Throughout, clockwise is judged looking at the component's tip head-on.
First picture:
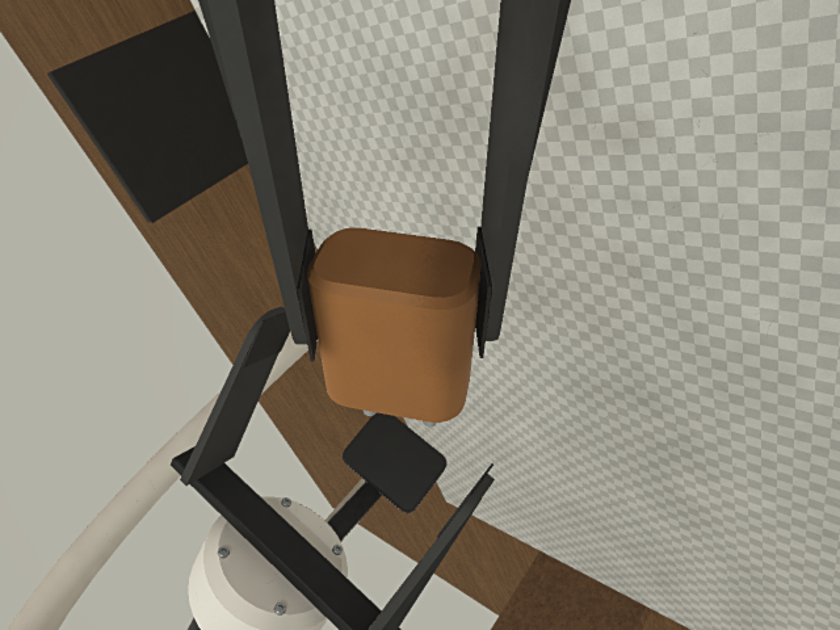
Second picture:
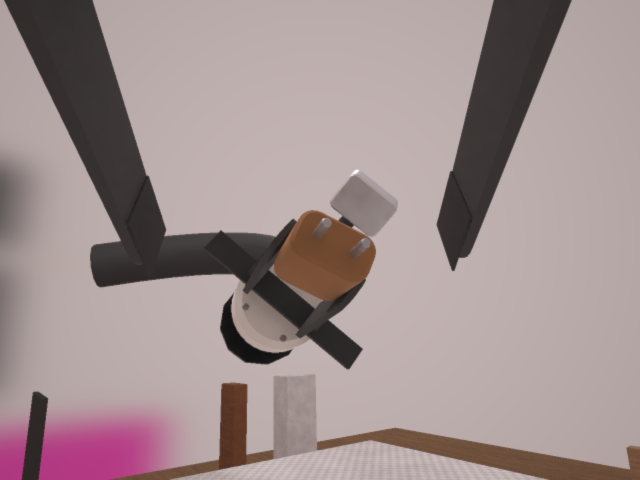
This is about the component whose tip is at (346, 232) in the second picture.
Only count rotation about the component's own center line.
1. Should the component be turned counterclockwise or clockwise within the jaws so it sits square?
Clockwise
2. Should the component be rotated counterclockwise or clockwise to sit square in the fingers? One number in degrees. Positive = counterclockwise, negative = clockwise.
-14
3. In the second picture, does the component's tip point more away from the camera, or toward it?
Toward
